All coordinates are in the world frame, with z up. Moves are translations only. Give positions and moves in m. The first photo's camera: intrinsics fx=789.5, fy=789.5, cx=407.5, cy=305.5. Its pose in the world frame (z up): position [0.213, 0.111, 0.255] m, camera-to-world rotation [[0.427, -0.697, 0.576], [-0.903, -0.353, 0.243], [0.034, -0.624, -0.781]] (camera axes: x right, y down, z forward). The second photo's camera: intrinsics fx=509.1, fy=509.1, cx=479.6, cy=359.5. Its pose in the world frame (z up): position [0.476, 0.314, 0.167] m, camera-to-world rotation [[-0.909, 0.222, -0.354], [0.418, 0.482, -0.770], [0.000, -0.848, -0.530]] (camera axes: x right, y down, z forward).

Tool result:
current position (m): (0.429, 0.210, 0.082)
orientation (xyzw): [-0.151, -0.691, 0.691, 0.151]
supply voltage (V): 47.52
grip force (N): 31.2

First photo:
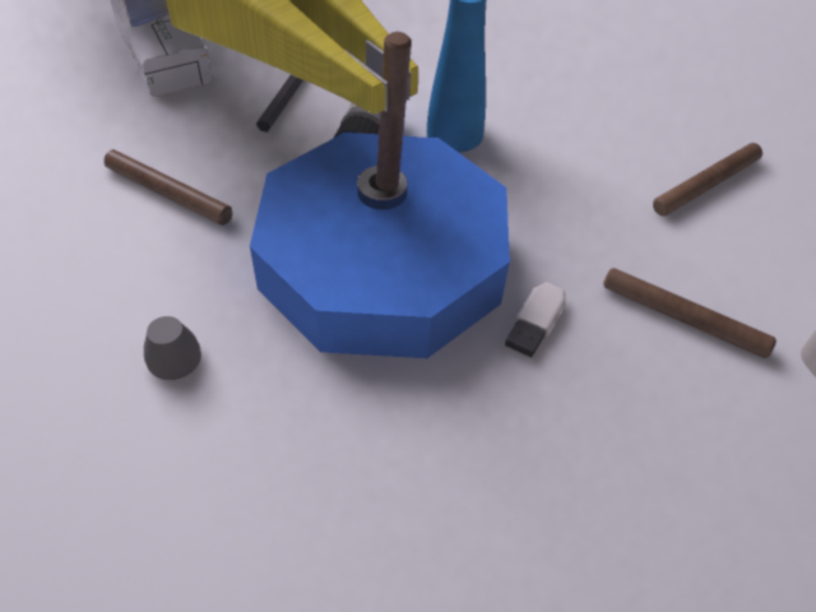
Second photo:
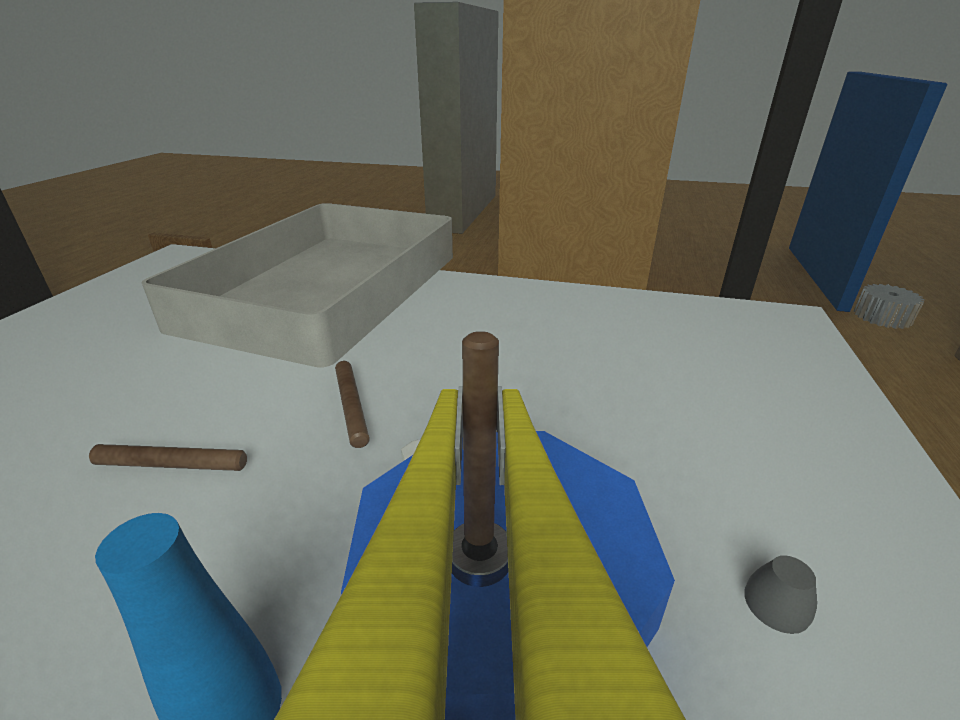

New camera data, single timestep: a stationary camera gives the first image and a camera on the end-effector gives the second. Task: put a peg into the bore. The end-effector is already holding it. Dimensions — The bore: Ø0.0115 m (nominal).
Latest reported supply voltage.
47.52 V
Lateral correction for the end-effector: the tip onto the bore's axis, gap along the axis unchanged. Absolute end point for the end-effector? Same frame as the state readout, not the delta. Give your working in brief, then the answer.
Now at (0.429, 0.210, 0.082)
Move by (0.001, 0.003, 0.000)
x: 0.429 + 0.001 = 0.430
y: 0.210 + 0.003 = 0.213
z: 0.082 + 0.000 = 0.082
So: (0.430, 0.213, 0.082)
